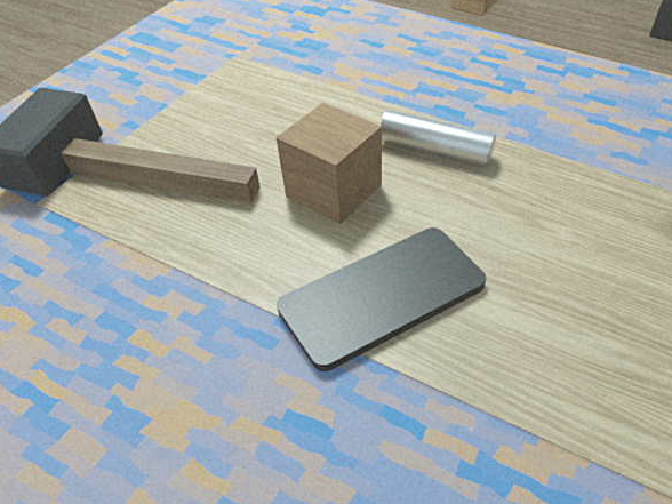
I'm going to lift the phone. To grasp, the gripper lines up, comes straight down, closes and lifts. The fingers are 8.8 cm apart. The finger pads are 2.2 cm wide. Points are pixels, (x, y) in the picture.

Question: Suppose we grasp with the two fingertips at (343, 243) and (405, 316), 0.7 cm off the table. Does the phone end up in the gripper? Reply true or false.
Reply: false
